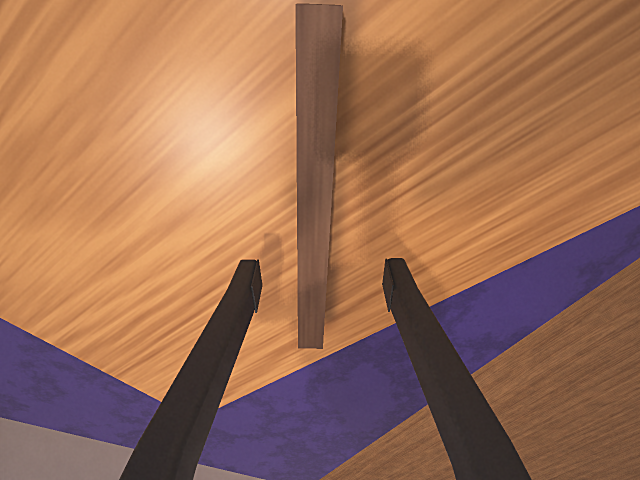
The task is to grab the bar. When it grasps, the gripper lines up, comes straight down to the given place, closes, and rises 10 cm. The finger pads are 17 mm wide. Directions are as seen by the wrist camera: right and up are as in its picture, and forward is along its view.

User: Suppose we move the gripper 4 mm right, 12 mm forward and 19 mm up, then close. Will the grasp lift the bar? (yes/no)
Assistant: no

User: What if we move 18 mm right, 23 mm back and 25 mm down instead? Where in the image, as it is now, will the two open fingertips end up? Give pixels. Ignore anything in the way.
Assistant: (294, 336) and (436, 334)

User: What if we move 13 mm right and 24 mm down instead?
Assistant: (287, 321) and (410, 320)

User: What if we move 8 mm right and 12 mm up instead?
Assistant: (277, 248) and (400, 247)
